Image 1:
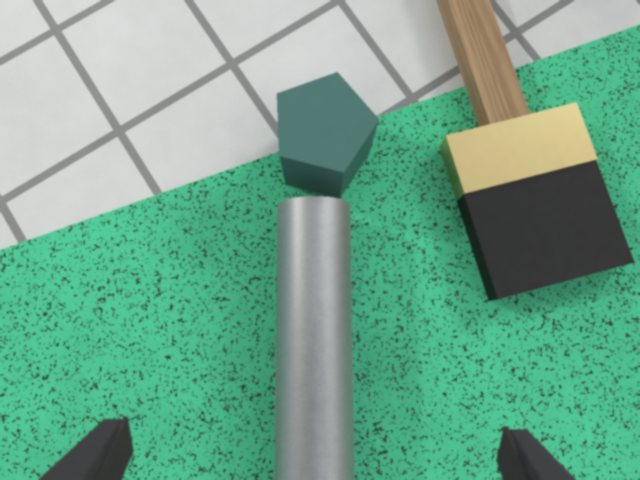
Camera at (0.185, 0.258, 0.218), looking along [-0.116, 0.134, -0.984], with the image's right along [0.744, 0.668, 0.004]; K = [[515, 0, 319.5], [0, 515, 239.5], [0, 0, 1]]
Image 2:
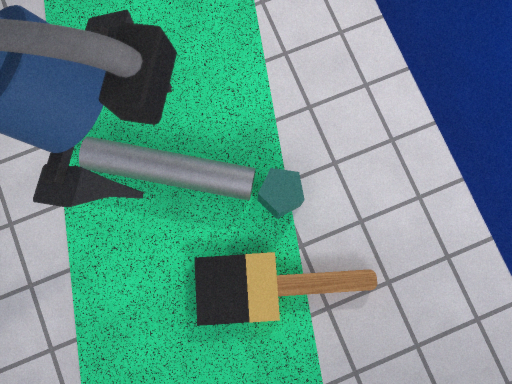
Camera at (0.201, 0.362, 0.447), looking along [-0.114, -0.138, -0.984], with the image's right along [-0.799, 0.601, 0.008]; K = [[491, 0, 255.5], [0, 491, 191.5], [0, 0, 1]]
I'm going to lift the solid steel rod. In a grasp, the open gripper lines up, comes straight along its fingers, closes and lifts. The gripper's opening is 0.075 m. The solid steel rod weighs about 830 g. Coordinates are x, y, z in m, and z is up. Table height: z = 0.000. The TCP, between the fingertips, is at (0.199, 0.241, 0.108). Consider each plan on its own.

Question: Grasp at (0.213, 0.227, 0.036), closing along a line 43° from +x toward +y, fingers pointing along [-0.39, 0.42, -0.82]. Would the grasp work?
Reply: No

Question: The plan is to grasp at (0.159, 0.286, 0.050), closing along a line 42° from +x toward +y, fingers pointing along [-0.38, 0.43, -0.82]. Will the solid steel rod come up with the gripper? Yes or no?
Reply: No

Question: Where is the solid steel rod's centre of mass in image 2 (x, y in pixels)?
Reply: (168, 168)

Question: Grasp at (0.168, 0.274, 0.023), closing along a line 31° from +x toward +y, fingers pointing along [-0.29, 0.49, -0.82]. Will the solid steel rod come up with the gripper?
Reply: No

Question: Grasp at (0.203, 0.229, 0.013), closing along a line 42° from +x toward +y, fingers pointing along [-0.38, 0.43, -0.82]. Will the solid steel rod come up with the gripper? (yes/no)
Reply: yes

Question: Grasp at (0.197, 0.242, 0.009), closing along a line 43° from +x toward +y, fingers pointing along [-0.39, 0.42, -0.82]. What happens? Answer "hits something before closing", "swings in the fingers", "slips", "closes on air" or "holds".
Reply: holds

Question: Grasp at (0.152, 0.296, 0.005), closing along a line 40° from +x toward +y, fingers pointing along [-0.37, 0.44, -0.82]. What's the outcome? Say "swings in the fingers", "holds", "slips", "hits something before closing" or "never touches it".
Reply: swings in the fingers

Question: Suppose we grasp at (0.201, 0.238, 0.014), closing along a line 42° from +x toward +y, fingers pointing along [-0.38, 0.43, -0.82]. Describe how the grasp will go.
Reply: It's held firmly, and lifts cleanly.

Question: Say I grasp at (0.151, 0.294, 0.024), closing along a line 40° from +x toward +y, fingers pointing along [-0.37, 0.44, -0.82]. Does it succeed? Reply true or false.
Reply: false

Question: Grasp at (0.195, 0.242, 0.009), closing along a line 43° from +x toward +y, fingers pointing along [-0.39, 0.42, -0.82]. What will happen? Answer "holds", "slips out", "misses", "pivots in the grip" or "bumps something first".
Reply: holds
